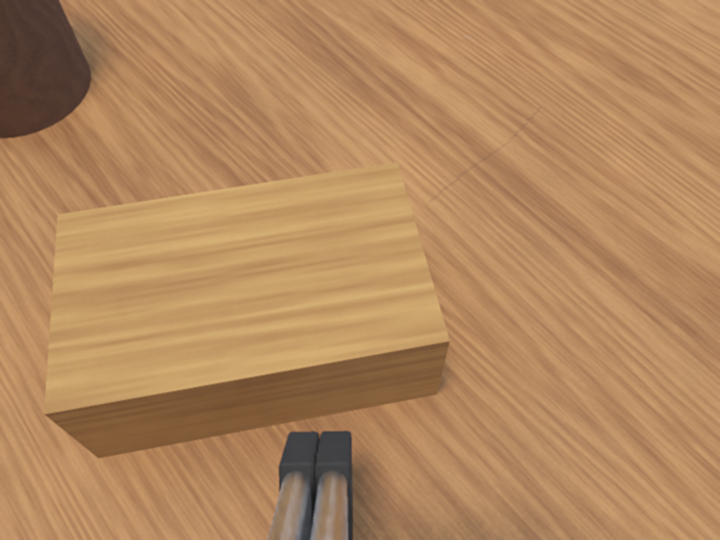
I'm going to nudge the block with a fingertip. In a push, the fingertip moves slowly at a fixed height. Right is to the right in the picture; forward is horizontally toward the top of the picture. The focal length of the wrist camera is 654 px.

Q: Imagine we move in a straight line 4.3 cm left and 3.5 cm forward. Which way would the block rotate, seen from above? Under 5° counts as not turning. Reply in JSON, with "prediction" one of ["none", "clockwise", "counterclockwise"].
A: {"prediction": "clockwise"}

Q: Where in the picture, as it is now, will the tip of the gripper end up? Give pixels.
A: [147, 330]

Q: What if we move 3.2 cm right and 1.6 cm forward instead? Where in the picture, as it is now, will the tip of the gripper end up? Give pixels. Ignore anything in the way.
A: [467, 406]

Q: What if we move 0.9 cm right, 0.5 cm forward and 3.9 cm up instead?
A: [363, 387]
